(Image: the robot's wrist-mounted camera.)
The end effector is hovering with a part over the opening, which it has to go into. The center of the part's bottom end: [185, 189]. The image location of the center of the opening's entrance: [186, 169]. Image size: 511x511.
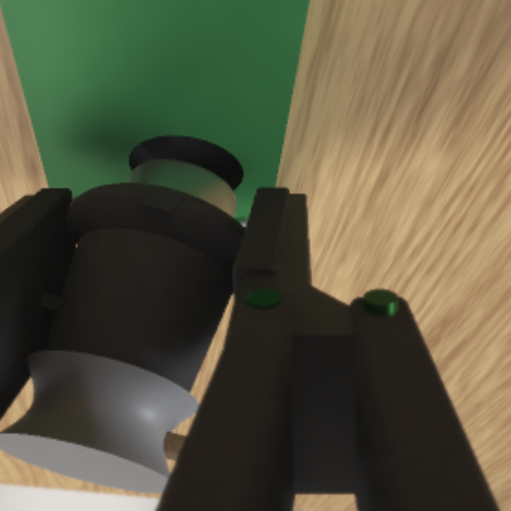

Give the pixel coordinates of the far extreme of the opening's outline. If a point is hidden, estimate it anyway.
[180, 197]

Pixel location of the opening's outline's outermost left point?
[128, 158]

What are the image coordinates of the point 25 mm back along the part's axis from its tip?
[143, 304]

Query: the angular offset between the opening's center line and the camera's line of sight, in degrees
58

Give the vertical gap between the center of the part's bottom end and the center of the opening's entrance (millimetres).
3.2

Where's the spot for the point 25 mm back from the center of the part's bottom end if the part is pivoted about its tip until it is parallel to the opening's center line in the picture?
[160, 306]

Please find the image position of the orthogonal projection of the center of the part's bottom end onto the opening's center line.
[183, 182]

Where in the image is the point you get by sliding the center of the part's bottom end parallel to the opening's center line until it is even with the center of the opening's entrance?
[187, 176]

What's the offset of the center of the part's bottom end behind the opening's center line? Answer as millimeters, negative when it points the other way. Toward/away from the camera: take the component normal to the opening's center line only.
2.7

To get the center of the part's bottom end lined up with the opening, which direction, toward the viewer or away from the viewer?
Toward

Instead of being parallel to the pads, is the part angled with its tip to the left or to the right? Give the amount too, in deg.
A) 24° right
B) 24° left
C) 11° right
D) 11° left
C

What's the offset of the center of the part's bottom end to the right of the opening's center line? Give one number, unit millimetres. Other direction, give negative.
0.6

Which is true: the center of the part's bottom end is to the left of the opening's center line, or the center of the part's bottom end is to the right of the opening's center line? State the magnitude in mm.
0.6 mm right

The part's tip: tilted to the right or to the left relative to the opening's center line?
Right

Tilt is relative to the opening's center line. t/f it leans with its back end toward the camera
false

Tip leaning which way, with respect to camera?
Toward the camera.
